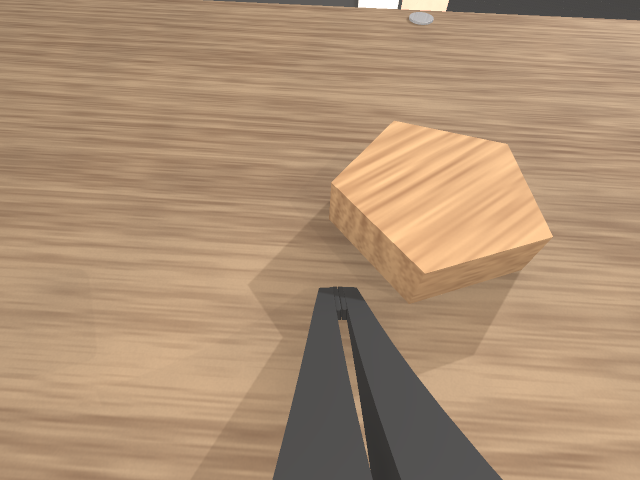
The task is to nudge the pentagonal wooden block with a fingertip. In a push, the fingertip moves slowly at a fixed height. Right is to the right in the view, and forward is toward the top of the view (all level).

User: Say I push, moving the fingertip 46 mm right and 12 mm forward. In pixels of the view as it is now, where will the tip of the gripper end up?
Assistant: [450, 265]

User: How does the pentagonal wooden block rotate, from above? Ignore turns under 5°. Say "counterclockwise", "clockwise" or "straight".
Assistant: counterclockwise
